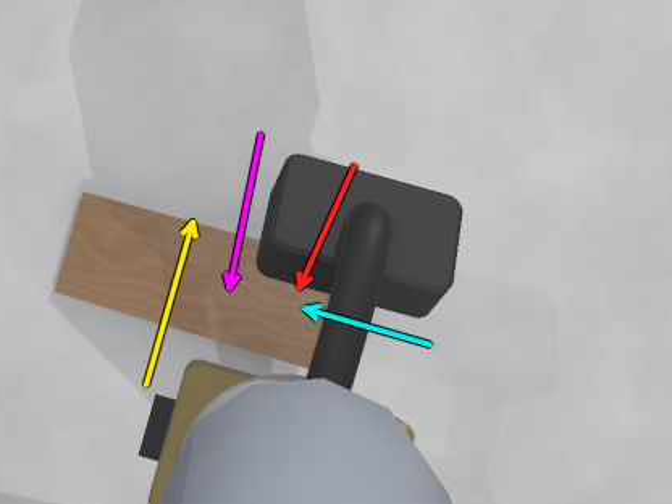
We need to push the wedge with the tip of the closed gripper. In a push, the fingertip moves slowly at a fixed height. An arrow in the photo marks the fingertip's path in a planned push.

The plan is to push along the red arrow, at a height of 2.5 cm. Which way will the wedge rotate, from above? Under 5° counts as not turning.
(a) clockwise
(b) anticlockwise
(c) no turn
a

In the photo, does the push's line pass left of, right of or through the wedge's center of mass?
Right of it

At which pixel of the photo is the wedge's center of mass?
(228, 287)

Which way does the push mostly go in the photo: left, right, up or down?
down

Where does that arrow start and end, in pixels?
From (354, 165) to (299, 287)
